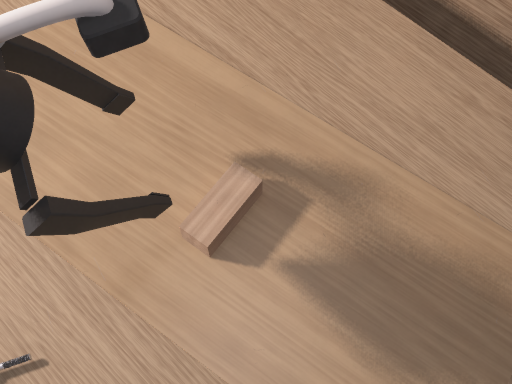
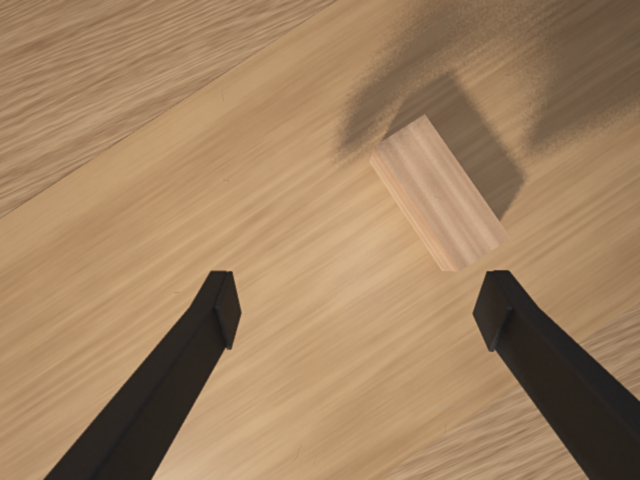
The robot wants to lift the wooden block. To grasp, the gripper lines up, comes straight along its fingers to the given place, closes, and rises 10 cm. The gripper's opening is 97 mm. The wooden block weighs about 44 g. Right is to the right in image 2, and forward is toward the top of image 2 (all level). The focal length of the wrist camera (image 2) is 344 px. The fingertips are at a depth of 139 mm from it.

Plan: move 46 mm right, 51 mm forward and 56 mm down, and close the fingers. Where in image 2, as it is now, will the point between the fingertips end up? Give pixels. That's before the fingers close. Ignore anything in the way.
[429, 196]

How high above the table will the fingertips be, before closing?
14 mm

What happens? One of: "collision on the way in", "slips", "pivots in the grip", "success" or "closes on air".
success

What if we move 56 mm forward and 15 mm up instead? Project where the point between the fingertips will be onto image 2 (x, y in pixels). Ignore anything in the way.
[358, 143]

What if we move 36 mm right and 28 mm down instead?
[427, 288]

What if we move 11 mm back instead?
[356, 319]

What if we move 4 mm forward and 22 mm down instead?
[353, 281]

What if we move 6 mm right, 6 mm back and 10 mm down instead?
[368, 305]

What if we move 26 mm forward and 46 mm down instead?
[350, 238]

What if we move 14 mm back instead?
[356, 328]

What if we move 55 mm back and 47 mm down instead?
[351, 392]
